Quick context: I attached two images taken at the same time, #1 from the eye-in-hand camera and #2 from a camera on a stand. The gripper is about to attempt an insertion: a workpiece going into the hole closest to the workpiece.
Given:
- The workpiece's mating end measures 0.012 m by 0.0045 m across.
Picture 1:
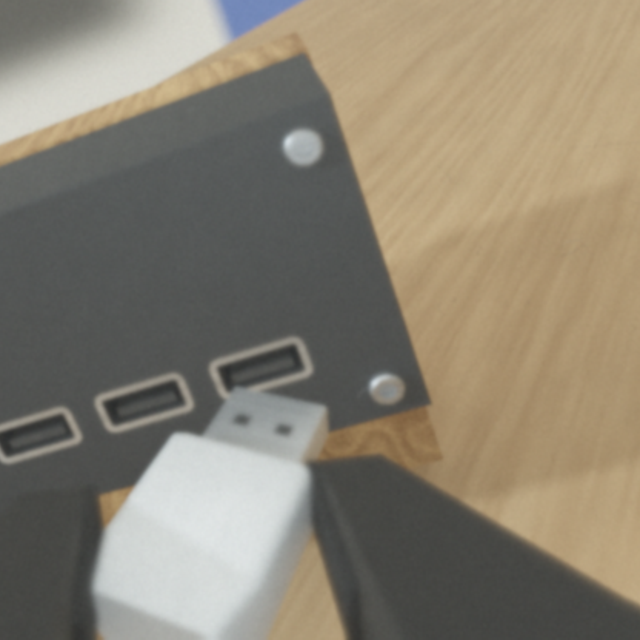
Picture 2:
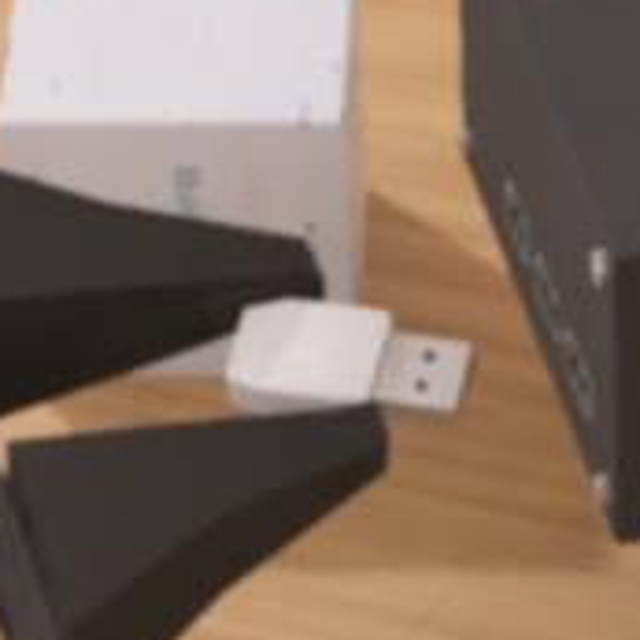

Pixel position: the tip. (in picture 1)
(281, 409)

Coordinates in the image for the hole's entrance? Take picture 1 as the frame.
(260, 368)

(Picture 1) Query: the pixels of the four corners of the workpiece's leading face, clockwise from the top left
(235, 385), (327, 405), (328, 435), (238, 413)

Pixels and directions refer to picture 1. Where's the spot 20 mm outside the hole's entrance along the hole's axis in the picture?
(265, 455)

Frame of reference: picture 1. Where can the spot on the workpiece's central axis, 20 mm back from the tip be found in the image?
(212, 530)

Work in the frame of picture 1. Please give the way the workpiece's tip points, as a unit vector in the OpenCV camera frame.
[0.46, -0.40, 0.79]

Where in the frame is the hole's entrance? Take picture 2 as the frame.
(578, 374)

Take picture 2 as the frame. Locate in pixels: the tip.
(466, 386)

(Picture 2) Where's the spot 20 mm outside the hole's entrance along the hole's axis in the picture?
(440, 395)

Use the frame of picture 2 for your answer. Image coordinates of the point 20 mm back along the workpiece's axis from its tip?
(326, 367)

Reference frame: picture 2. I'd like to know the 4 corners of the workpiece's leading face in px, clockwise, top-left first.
(473, 342), (475, 362), (458, 429), (456, 410)

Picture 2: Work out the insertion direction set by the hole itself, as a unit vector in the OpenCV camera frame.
[0.97, -0.16, 0.21]

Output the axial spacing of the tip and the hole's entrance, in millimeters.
17.0

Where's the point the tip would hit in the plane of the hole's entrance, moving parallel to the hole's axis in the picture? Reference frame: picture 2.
(584, 368)

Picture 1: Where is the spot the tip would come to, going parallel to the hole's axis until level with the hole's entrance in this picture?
(274, 341)

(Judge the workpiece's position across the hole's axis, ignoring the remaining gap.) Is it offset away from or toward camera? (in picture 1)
Toward

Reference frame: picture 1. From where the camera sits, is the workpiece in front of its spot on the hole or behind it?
in front

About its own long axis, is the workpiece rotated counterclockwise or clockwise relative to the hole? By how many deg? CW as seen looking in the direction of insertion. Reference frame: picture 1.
16° clockwise

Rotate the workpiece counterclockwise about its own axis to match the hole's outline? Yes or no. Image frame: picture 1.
Yes

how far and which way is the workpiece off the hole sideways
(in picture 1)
2.3 mm right

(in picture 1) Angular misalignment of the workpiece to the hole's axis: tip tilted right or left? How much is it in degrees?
24° right

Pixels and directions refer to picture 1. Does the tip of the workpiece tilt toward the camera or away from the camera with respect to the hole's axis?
Toward

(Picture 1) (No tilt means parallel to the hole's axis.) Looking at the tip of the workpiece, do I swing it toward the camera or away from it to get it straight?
Away
